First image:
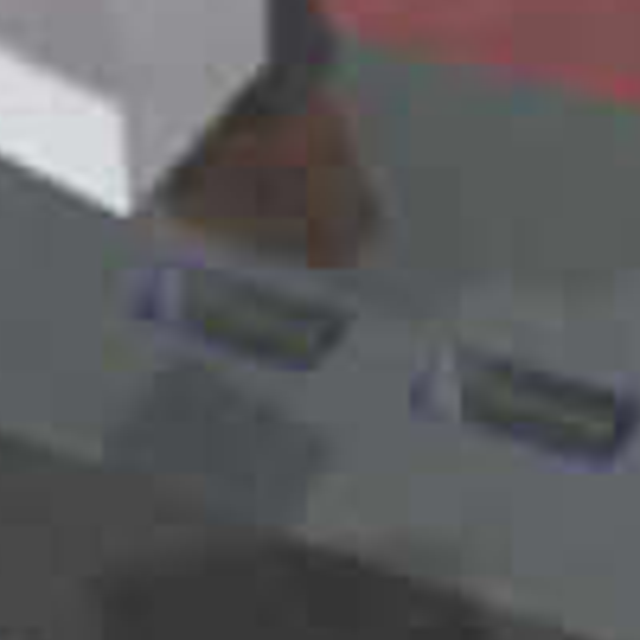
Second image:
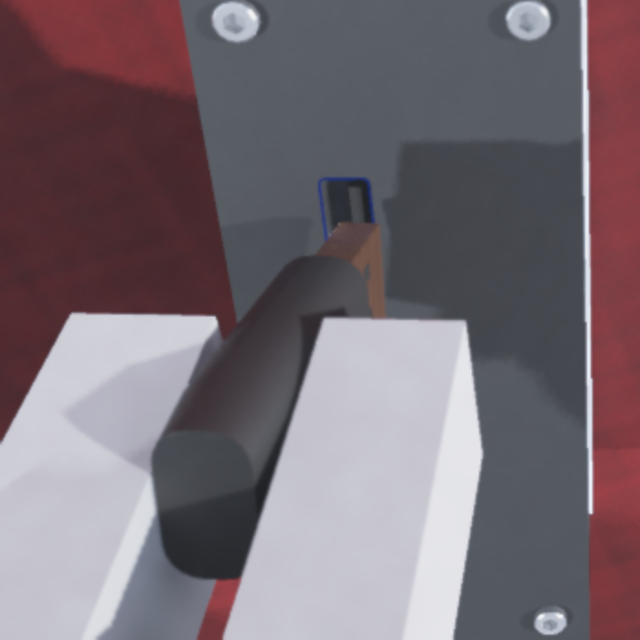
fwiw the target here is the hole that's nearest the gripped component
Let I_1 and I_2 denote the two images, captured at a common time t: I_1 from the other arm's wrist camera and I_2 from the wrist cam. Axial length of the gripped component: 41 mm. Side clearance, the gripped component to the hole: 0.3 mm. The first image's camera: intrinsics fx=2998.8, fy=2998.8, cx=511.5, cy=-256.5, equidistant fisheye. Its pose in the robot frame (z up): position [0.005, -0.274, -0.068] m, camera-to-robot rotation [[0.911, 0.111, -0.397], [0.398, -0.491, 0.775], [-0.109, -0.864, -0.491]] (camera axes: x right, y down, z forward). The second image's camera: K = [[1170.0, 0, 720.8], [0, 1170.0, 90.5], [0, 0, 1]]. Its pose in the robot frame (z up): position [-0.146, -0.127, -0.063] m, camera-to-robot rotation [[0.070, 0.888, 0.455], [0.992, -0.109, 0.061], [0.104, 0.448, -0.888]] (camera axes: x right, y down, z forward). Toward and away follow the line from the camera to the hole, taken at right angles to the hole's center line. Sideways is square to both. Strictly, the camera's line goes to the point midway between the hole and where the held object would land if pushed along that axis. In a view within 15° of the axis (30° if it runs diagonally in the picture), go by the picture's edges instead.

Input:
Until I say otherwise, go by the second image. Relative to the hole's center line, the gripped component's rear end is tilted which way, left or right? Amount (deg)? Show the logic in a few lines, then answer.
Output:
Tip at (363, 271)
30 mm back along its center line: (260, 426)
If it were straight, that would be at (306, 468)
The difference has a component of 57.1 px left
At about 11.81 px/mm, that's 57.1 / 11.81 = 4.8 mm
Its rear end leans asin(4.8 / 30) = 9° that way, so its tip points right
Final answer: left, 9°

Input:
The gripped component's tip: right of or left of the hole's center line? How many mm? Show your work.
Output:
Tip at (363, 271), hole at (349, 227)
Gap along the axis ≈ 5.4 mm
Pushed straight in, it lands at (371, 244)
Its miss has a component of 25.9 px right
Scale that way ≈ 8.98 px/mm
Offset = 25.9 / 8.98 = 2.9 mm
Final answer: right, 2.9 mm

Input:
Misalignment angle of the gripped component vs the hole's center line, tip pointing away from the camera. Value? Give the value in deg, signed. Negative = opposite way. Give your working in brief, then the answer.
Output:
Tip at (363, 271)
30 mm back along its center line: (260, 426)
If it were straight, that would be at (306, 468)
The difference has a component of 27.0 px toward the camera
At about 8.66 px/mm, that's 27.0 / 8.66 = 3.1 mm
Its rear end leans asin(3.1 / 30) = 6° that way, so its tip points away from the camera
Final answer: +6

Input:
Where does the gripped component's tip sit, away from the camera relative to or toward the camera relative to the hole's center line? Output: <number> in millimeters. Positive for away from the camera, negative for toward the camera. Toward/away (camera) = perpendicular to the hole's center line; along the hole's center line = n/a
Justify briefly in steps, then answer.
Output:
The second image: tip at (363, 271), hole at (349, 227)
The first image: tip at (282, 233), hole at (241, 316)
Let g be the gap along the axis, d the offset away from the second image's camera, and s the offset to the right in the second image
s ≈ 2.9 mm
In the second image it looks 4.3 mm out along the axis: 0.57 g + 0.82 d - 0.01 s = 4.3
In the first image it looks 4.2 mm out along the axis: 0.77 g - 0.55 d + 0.31 s = 4.2
Solving: g = 5.4 mm, d = 1.5 mm
Final answer: +1.5

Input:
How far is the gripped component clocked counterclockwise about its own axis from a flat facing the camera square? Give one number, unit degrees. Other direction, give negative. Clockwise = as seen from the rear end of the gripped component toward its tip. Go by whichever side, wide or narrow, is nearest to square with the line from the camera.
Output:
+33

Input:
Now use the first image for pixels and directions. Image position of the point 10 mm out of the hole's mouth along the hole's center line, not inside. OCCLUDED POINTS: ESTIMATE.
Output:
(213, 182)

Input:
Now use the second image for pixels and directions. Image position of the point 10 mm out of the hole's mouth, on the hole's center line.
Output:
(332, 278)

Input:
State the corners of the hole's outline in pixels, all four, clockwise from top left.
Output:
(320, 180), (367, 179), (377, 271), (332, 273)

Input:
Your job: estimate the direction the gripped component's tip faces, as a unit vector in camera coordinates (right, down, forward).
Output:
[0.01, -0.31, 0.95]

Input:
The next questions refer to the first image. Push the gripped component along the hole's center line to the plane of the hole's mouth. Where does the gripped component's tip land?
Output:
(296, 304)
